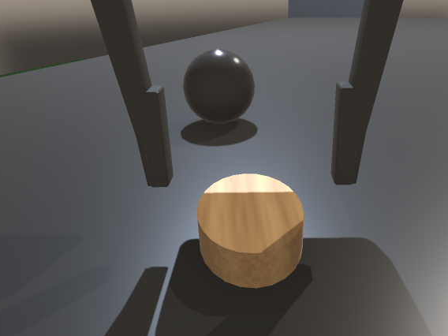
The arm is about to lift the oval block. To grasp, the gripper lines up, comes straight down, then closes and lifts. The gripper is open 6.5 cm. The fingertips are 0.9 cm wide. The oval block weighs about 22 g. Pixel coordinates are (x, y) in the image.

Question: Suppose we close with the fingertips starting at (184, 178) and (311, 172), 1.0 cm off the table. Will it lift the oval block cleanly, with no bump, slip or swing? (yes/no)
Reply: no
